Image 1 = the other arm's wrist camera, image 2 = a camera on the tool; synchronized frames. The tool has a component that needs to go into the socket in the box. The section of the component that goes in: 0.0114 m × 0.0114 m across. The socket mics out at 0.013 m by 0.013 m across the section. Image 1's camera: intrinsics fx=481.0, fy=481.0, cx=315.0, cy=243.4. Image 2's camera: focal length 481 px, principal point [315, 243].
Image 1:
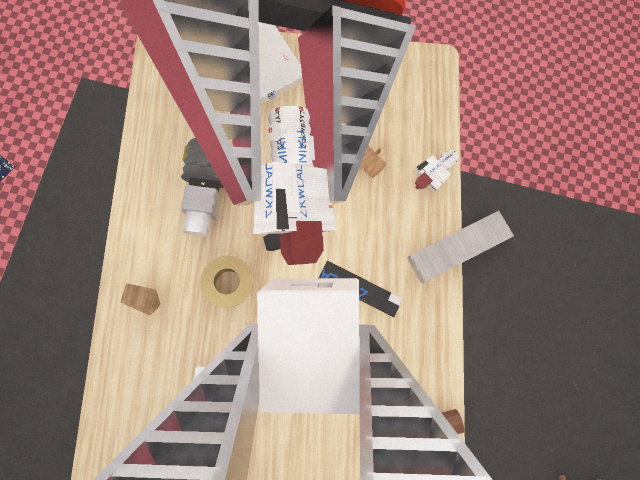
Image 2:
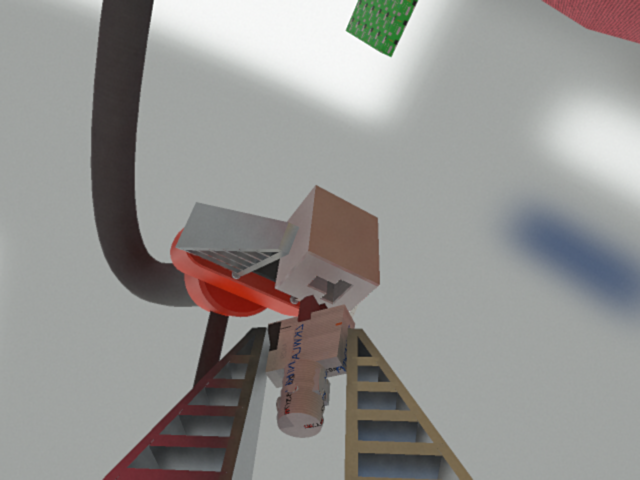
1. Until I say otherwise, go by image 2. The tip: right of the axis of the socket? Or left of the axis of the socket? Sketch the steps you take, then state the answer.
Tip at [313, 302], socket at [327, 288]
Gap along the axis ≈ 6.8 mm
Pushed straight in, it lands at [314, 288]
Its miss has a component of 12.6 px left
Scale that way ≈ 2.7 px/mm
Offset = 12.6 / 2.7 = 4.7 mm
Final answer: left
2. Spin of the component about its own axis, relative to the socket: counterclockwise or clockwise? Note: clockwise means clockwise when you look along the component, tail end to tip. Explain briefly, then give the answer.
Across its tip, its midline runs from [304, 305] to [323, 300]
Matched to the socket, that would run from [308, 308] to [319, 296]
So it's rolled about 35° clockwise
Final answer: clockwise
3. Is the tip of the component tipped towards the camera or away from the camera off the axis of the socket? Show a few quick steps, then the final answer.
If it were straight, the component would be seen about 52° from end-on
It's seen about 45° from end-on
Its tail end leans 52 - 45 = 7° towards the camera, so its tip points away from the camera
Final answer: away
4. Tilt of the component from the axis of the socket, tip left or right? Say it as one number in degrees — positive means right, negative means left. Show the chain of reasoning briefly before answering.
Tip at [313, 302]
30 mm back along its center line: [305, 370]
If it were straight, that would be at [306, 377]
The difference has a component of 1.1 px left
At about 3.18 px/mm, that's 1.1 / 3.18 = 0.3 mm
Its tail end leans asin(0.3 / 30) = 1° that way, so its tip points right
Final answer: 1
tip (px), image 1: [299, 264]
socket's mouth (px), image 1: [312, 284]
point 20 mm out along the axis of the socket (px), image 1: [311, 222]
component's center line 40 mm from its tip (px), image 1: [290, 140]
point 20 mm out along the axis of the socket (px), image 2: [324, 333]
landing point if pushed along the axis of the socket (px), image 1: [299, 285]
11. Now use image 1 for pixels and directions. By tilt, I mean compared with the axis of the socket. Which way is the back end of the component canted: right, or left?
It's canted left.
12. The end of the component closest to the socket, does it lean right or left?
It leans right.
